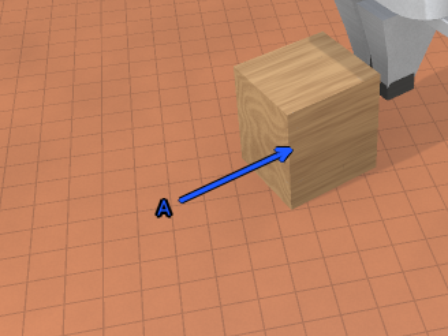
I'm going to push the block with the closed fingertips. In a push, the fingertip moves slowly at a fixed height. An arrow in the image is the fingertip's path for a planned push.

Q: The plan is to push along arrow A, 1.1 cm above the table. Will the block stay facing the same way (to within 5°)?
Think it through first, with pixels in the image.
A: The push goes from [181, 200] to [289, 150].
In the image, it goes mostly right.
The center of mass is at [307, 118]. Projected to the push's height, it's at [308, 141].
The push's line passes through the center of mass.
Pushing right, through the center of mass, slides it with almost no turn.
Answer: Yes
